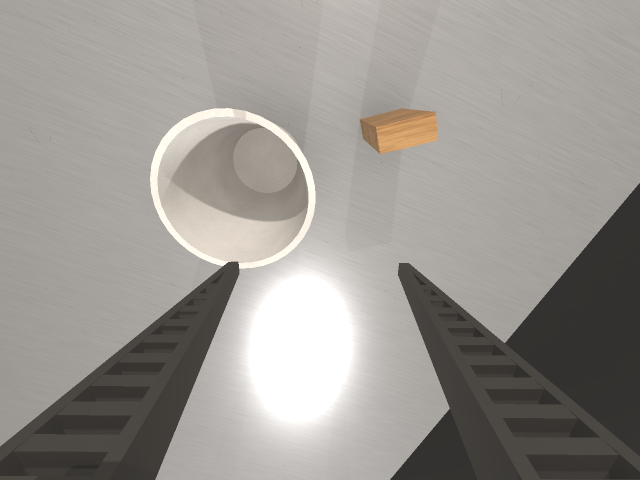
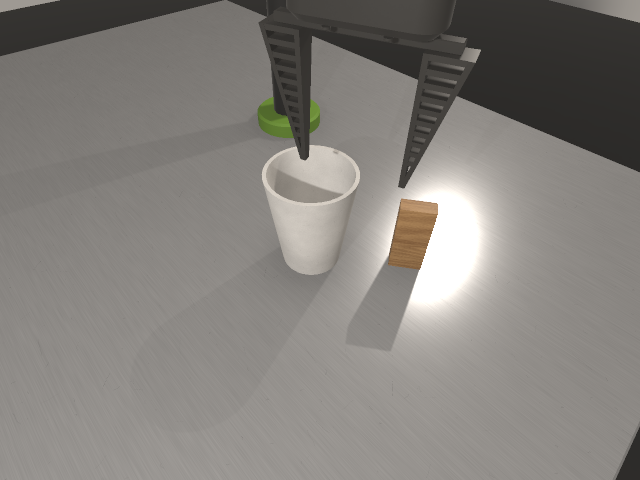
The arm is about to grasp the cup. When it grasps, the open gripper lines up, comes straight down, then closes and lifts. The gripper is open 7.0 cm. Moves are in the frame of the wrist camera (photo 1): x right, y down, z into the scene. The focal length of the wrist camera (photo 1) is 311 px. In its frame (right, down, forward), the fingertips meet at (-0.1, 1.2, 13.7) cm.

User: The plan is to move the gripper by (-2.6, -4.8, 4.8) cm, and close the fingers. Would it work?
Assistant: Yes

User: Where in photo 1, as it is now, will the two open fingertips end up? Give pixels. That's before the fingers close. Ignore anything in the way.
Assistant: (216, 178) and (334, 179)
